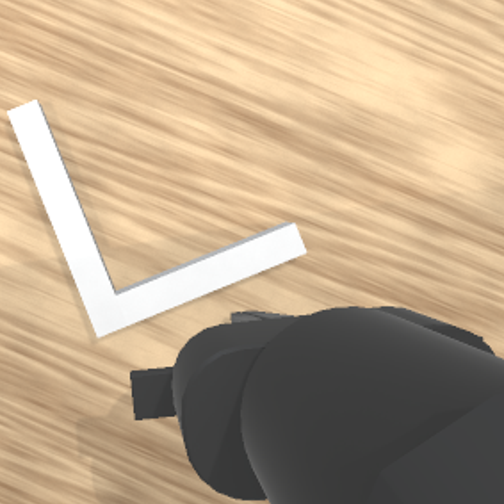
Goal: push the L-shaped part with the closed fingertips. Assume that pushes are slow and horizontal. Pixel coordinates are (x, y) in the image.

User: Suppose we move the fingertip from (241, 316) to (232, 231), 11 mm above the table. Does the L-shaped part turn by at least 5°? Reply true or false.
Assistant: true
